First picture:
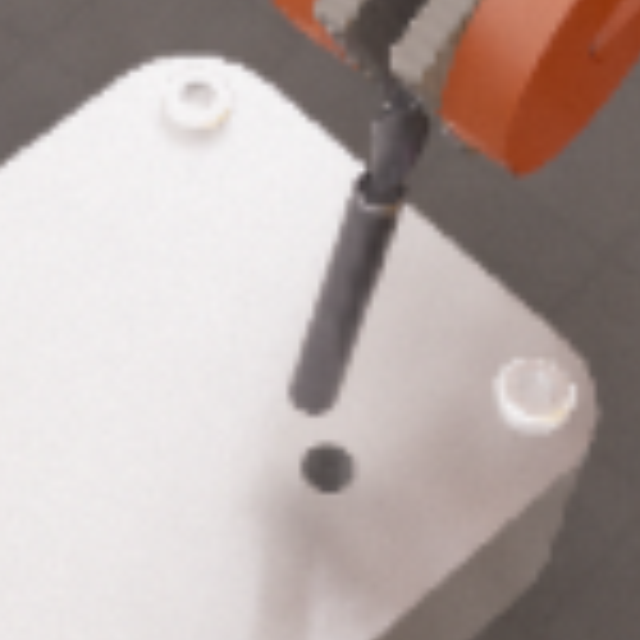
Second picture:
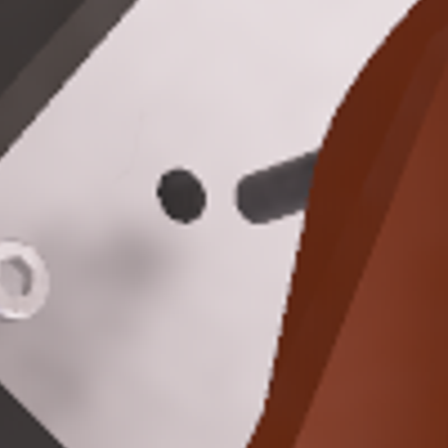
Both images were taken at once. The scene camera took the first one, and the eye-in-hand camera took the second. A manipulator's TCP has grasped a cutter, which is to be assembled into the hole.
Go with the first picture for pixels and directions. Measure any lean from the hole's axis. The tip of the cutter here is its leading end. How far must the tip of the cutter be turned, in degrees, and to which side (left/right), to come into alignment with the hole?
3 degrees, right
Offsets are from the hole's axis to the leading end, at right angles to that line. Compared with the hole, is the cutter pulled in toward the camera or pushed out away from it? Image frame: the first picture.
Pushed out
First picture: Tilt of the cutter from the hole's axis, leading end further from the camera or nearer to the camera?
Nearer
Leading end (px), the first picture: x=311, y=396
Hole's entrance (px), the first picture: x=328, y=467
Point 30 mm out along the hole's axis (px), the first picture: x=386, y=225
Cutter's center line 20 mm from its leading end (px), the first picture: x=372, y=213
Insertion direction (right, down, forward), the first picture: [-0.08, 0.54, 0.84]
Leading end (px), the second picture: x=255, y=199
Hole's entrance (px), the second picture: x=181, y=195
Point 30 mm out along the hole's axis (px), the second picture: x=434, y=74
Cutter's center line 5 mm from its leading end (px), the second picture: x=290, y=187
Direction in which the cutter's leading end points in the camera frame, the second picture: [-0.57, 0.25, 0.79]
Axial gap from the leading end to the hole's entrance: 6.3 mm
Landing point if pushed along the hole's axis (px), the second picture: x=207, y=221
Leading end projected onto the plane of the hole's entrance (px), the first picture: x=301, y=443
